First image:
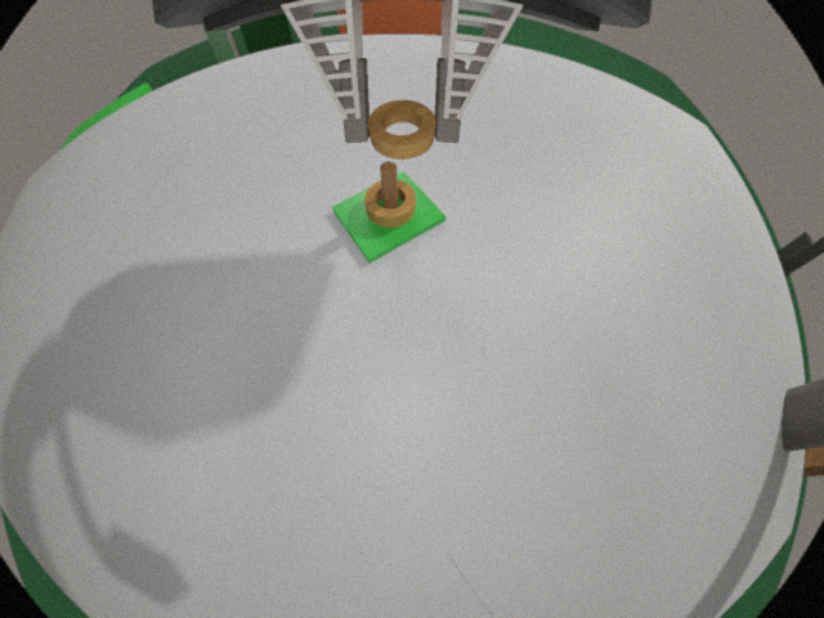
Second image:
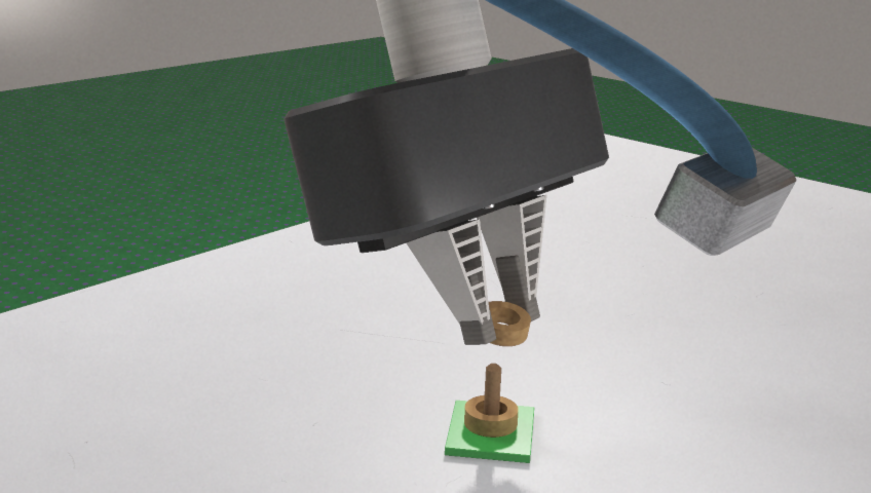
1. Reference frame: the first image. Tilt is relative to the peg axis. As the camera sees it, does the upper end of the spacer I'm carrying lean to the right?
No
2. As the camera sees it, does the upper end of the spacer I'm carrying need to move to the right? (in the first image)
Yes
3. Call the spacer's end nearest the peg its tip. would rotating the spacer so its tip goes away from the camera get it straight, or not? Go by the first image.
no
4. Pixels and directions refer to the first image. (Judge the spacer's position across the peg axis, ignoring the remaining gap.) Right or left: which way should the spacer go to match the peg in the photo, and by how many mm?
Left, 5.7 mm
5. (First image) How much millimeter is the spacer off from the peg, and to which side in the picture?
5.7 mm to the right
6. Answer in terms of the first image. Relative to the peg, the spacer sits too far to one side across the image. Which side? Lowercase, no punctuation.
right
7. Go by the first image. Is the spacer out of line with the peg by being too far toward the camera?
No
